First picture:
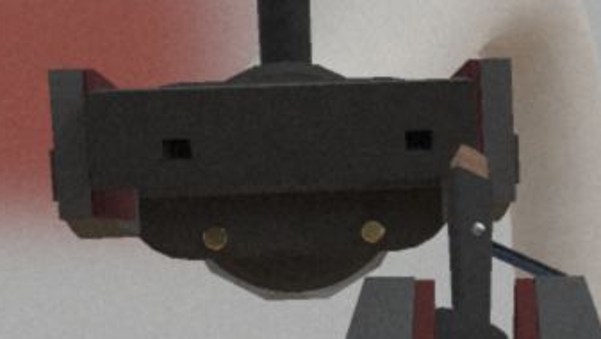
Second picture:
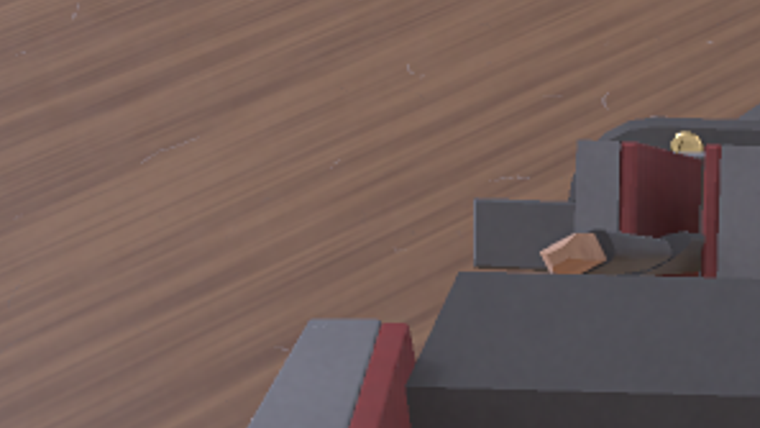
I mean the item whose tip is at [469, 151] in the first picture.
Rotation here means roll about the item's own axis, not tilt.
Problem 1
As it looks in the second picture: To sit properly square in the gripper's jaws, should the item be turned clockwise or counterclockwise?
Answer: clockwise
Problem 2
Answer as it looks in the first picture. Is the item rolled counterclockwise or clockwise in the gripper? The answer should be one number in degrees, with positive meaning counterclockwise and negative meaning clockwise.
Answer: -29
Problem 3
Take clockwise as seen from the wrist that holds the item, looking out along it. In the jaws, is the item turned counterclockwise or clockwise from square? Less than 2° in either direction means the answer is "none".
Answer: clockwise
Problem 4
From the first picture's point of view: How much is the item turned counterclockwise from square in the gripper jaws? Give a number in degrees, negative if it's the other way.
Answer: -29
